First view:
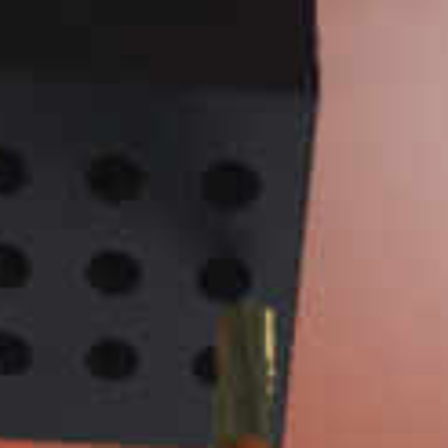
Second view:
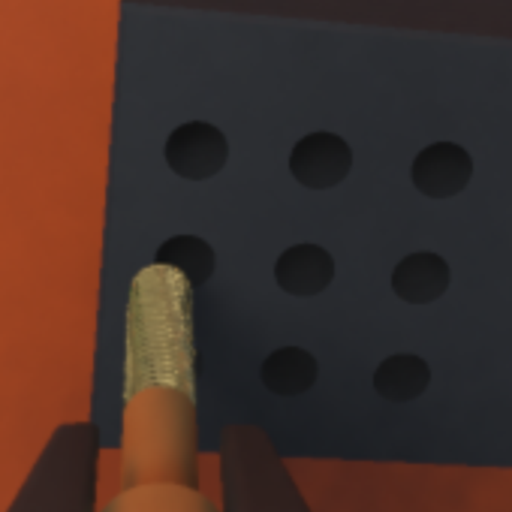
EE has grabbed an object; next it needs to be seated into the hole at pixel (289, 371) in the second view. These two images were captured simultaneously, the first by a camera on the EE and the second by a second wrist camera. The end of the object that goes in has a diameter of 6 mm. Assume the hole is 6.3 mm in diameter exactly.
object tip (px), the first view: [246, 320]
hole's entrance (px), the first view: [115, 178]
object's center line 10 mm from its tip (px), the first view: [244, 380]
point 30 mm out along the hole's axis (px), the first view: [86, 352]
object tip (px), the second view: [160, 290]
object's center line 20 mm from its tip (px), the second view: [160, 406]
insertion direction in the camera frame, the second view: [-0.08, -0.41, 0.91]
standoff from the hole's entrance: 6.8 mm
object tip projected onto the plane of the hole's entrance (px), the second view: [160, 257]
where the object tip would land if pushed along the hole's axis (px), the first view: [247, 284]

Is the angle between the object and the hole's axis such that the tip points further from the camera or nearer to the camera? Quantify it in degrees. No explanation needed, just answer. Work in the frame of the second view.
1 degree further

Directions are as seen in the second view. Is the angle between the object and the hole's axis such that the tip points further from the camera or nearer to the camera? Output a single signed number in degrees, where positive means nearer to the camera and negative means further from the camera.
-1

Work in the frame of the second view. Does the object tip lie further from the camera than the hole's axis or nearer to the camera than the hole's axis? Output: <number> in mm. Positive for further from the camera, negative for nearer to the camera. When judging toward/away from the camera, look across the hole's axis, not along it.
-15.3

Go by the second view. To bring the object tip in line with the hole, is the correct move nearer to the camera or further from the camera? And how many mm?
15.3 mm further

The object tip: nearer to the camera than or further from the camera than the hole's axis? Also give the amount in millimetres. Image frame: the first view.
12.2 mm further

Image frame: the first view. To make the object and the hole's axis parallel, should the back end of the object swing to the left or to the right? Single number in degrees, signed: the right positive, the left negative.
0
